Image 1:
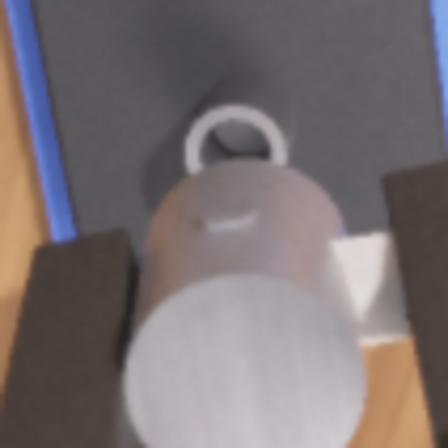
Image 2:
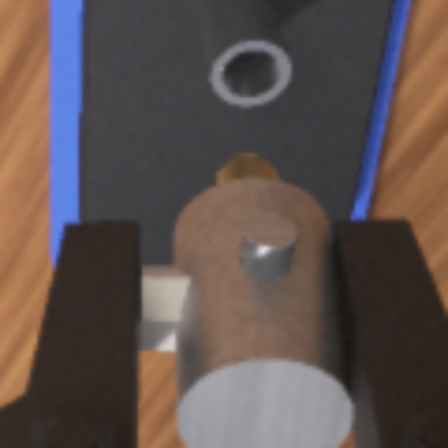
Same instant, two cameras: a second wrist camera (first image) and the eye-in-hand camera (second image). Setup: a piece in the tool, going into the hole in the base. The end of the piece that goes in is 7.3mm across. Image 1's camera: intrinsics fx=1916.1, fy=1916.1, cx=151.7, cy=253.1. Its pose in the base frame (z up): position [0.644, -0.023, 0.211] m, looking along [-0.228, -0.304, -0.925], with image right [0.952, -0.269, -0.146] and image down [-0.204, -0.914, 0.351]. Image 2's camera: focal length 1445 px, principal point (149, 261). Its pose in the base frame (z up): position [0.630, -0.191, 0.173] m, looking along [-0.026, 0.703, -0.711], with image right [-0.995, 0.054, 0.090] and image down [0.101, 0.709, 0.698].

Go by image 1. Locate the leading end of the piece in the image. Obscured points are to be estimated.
(247, 209)
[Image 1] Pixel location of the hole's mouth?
(235, 154)
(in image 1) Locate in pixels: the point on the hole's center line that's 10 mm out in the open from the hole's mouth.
(224, 185)
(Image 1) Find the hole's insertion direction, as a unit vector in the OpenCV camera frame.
[0.15, -0.35, 0.92]
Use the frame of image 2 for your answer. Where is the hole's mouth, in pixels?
(251, 74)
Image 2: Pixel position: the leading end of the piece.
(246, 169)
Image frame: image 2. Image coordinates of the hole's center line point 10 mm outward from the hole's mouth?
(262, 122)
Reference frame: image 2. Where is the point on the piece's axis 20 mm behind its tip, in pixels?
(255, 285)
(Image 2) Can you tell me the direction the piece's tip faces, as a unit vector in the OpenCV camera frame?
[0.00, -0.69, 0.73]
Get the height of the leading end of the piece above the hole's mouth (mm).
18.7
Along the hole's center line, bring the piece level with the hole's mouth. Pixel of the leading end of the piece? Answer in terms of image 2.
(226, 75)
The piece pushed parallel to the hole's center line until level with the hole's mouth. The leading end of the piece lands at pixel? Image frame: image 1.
(265, 149)
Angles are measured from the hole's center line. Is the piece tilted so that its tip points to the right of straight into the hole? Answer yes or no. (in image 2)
yes
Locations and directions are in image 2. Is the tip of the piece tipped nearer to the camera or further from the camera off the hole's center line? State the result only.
further
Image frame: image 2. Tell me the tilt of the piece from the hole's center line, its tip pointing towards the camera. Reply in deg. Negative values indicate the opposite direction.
-2
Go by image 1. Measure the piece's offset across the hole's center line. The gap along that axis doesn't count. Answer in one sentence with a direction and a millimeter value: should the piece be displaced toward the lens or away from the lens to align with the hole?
It should be displaced 1.6 mm away from the lens.
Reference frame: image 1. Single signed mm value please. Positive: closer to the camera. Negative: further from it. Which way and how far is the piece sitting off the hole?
1.6
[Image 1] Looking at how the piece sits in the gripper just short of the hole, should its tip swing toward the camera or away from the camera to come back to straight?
Its tip should swing 2° toward the camera.
